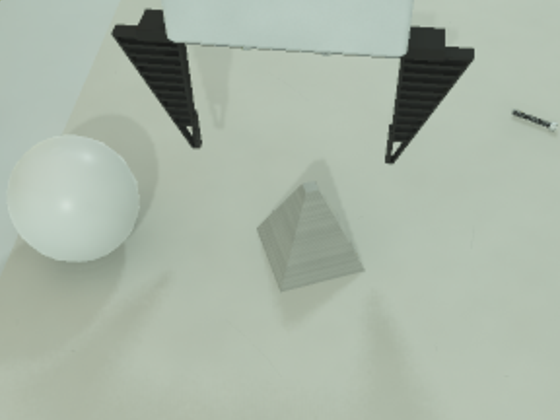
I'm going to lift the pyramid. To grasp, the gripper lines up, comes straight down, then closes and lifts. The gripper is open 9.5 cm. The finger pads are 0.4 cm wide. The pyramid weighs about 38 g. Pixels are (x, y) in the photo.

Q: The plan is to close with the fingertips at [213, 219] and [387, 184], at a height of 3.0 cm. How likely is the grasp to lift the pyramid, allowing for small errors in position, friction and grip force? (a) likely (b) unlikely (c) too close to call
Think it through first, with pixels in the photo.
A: Way in: clear.
The fingers overlap it by 1.2 cm from their tips.
Width at the pads: 2.1 cm
Once gripped, the pads press on it about 25° from head-on.
Weight: about 38 g
Center of mass: [309, 232], 0.8 cm horizontally from the middle of where it's gripped
The pads can hold that.
Answer: a
